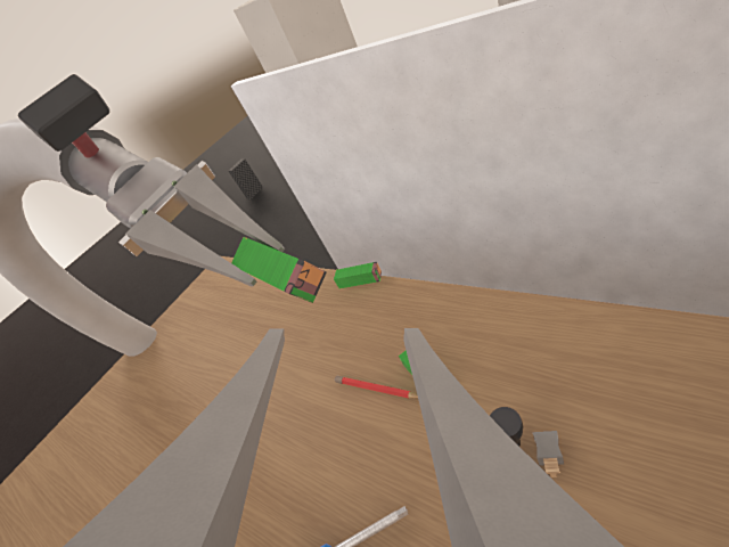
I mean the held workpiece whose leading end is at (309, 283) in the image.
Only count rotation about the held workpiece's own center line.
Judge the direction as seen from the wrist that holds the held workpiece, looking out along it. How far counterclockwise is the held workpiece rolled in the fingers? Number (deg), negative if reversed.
-19
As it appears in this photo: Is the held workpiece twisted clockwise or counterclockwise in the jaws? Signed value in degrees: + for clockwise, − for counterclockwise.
-19
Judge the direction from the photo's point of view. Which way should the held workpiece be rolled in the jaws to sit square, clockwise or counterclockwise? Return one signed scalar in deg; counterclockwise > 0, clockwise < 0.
-19
